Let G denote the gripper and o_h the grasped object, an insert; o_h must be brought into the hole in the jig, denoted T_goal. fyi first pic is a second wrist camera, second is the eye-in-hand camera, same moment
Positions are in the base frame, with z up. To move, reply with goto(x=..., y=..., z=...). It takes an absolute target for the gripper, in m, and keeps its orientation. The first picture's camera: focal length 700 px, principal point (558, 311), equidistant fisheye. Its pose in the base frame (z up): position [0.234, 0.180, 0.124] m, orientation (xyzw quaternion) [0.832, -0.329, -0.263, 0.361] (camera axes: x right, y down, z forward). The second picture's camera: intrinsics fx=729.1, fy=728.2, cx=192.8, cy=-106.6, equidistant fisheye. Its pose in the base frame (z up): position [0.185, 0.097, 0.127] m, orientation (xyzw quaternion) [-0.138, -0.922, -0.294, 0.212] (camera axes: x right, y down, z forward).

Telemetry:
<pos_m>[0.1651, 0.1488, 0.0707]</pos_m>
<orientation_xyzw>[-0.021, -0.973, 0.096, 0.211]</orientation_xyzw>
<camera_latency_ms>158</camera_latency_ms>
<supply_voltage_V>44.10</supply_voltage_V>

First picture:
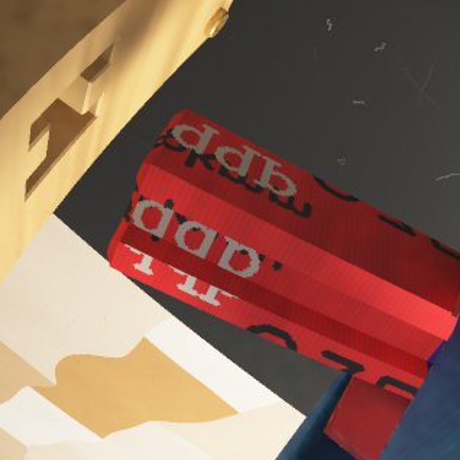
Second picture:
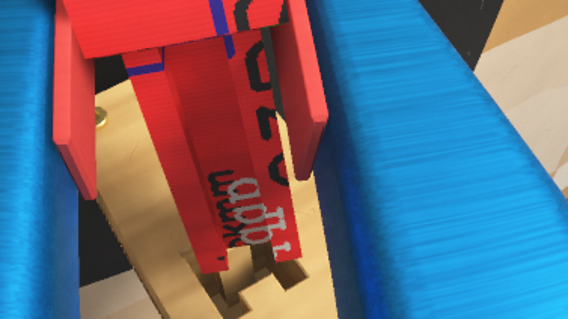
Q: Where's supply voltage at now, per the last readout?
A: 44.10 V

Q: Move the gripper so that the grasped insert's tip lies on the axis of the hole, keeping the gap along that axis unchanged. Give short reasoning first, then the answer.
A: Now at [0.1651, 0.1488, 0.0707]
Move by [0.0018, 0.0000, 0.0001]
x: 0.1651 + 0.0018 = 0.1669
y: 0.1488 + 0.0000 = 0.1488
z: 0.0707 + 0.0001 = 0.0708
=> goto(x=0.1669, y=0.1488, z=0.0708)
